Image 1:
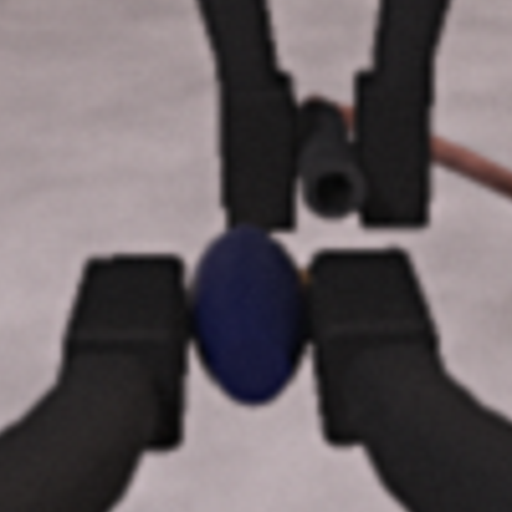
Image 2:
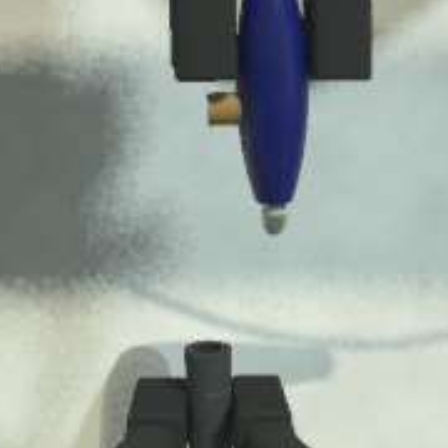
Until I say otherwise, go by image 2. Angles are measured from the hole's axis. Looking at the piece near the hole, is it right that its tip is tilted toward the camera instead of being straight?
No

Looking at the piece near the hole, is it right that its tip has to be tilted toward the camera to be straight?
Yes

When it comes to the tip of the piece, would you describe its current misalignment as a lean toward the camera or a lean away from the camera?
Away

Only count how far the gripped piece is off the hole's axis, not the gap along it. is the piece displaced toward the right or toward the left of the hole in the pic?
toward the right
